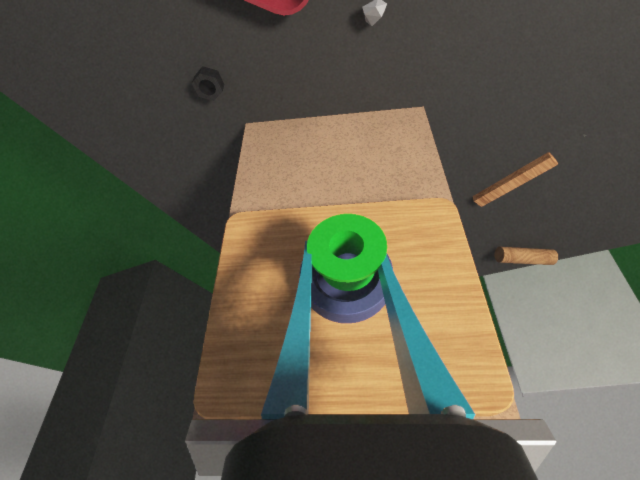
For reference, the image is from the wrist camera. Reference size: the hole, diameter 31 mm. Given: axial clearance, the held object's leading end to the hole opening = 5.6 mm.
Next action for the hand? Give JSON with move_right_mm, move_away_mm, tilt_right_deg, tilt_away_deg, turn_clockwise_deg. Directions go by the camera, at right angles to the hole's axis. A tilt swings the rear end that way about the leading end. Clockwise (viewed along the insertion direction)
{"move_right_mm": -1.2, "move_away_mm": 1.2, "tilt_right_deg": 0, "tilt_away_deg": 0, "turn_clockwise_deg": 0}
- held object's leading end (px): (347, 266)
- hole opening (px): (345, 270)
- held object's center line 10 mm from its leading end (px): (347, 255)
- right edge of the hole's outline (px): (376, 268)
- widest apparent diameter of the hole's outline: 61 px
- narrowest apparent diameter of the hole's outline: 52 px
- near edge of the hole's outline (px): (347, 298)
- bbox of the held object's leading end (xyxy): [321, 244, 375, 290]
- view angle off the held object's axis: 30.5°
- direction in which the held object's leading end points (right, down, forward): [0.10, 0.57, 0.82]
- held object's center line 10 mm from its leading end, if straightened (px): (347, 255)
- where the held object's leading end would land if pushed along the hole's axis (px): (348, 272)
